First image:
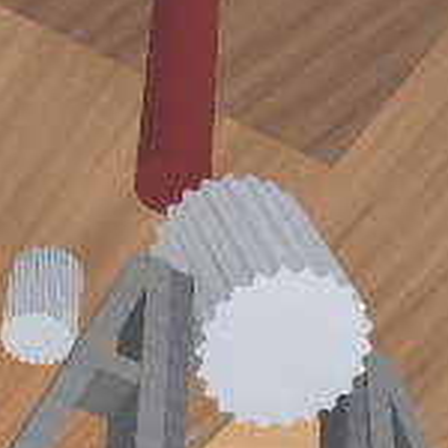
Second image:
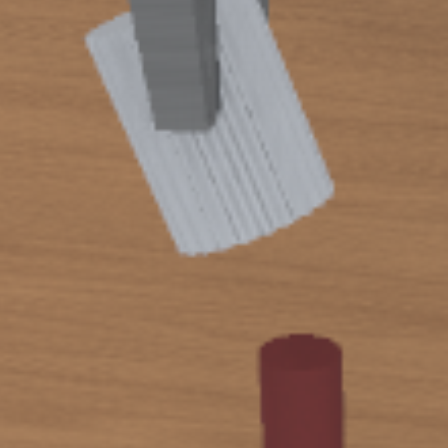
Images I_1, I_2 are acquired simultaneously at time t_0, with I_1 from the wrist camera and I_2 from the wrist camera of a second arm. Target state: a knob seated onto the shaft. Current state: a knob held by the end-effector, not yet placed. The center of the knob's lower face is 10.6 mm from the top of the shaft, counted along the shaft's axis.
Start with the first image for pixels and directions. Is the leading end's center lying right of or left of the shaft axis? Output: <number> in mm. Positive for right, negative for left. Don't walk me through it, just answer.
6

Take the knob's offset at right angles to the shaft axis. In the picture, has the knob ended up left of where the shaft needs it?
No

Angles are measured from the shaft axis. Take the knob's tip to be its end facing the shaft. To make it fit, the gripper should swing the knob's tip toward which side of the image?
Right

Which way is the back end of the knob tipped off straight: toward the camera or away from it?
The back end is tipped toward the camera.

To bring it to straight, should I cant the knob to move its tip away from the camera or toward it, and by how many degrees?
Tip toward the camera, 17°

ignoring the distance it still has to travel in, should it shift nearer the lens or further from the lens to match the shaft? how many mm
further from the lens, 2 mm

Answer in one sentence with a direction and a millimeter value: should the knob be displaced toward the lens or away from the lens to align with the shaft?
It should be displaced 2 mm away from the lens.

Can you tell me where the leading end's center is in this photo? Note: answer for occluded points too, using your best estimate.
(230, 248)

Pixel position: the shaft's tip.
(172, 186)

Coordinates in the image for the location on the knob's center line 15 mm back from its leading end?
(271, 323)

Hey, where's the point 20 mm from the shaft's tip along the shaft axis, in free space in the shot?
(161, 332)

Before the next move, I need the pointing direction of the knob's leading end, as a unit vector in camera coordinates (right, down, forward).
[-0.28, -0.42, 0.86]

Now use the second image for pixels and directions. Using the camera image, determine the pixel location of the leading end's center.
(256, 219)

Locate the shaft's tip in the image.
(300, 352)

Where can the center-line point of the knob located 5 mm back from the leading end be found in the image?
(234, 166)

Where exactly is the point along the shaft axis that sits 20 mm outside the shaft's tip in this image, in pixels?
(291, 135)

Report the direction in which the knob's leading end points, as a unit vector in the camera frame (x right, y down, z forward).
[0.33, 0.85, 0.41]

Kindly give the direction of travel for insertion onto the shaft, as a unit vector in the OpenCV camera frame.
[-0.02, 0.85, 0.52]

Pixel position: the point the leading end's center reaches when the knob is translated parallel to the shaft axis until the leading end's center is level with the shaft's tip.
(262, 329)

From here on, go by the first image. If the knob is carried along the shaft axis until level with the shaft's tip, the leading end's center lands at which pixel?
(232, 174)

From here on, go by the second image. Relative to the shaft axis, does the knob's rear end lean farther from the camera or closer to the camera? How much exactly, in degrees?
Farther, 9°
